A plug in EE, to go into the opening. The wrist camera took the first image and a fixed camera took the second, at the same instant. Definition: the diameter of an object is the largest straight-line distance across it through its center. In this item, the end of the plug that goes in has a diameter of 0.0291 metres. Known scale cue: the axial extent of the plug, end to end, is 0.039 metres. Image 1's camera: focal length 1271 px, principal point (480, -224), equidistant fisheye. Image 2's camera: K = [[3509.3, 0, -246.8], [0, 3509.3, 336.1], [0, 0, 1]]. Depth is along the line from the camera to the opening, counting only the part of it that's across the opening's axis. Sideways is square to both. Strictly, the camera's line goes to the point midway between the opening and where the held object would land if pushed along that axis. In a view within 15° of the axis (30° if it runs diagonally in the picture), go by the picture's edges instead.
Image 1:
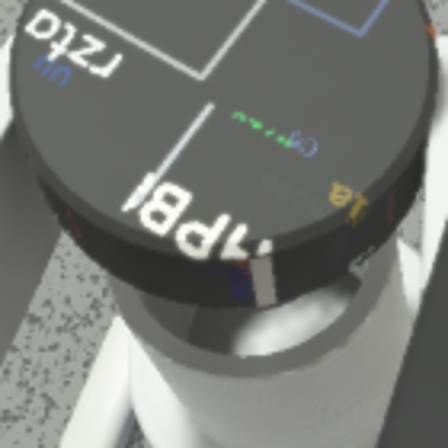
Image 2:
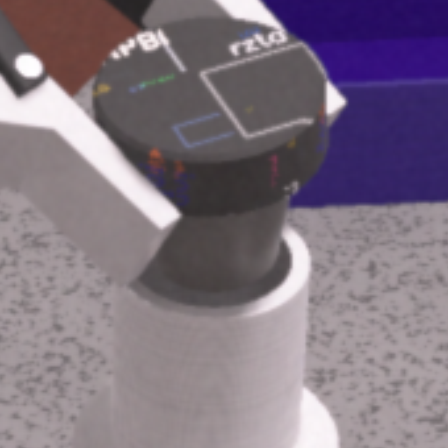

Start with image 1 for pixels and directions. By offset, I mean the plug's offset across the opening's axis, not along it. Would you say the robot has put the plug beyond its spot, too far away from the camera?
Yes
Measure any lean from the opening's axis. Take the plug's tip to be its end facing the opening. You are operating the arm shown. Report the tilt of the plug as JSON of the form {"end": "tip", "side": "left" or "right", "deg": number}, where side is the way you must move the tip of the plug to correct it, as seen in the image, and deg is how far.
{"end": "tip", "side": "right", "deg": 5}
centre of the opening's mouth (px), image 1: (247, 240)
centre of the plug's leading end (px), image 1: (245, 225)
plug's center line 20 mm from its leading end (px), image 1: (233, 146)
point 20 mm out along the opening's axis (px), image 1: (218, 163)
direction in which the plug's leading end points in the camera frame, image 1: [-0.09, 0.70, 0.70]
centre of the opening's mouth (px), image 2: (211, 258)
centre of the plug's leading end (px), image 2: (215, 251)
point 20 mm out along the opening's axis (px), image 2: (214, 168)
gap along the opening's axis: 2.1 mm
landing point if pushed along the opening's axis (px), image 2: (215, 260)
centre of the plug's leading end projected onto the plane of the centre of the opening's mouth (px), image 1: (248, 232)
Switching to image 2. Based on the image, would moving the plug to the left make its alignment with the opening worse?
No
